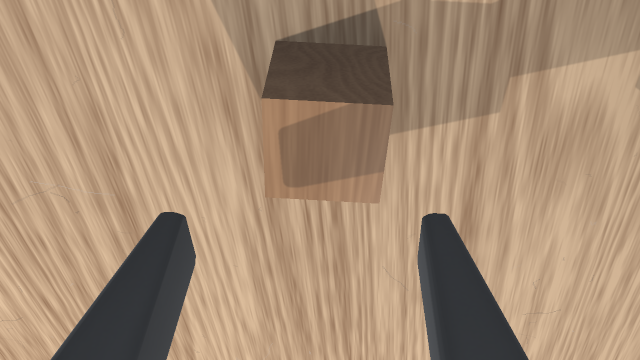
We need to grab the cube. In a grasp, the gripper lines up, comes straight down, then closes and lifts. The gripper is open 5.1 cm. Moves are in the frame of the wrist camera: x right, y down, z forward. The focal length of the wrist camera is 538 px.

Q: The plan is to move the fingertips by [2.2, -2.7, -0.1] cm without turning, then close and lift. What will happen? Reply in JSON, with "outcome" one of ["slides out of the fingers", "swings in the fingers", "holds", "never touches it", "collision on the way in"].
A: {"outcome": "never touches it"}

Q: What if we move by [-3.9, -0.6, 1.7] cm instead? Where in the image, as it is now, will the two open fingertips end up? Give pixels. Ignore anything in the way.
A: [56, 208] and [253, 209]

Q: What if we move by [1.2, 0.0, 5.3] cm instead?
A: [268, 219] and [427, 220]
